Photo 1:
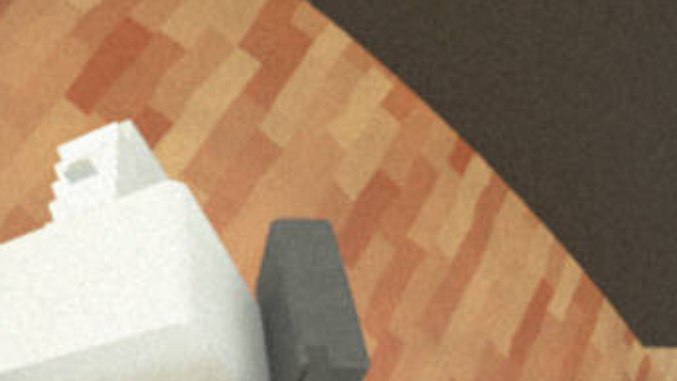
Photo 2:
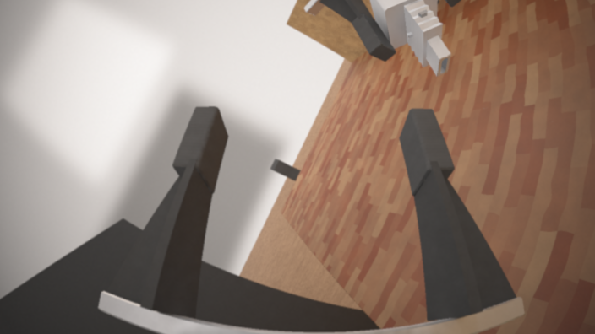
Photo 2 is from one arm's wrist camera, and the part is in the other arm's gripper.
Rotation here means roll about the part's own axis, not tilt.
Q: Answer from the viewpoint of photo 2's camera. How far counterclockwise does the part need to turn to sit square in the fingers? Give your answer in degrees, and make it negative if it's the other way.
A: +28
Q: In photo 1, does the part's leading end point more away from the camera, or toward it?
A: Away
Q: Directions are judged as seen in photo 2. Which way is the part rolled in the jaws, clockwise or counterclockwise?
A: Clockwise
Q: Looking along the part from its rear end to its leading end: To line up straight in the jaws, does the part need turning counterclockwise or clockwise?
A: Clockwise
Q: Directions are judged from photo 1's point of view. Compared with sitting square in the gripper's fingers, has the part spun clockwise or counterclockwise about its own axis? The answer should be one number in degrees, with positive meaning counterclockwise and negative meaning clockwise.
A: +28
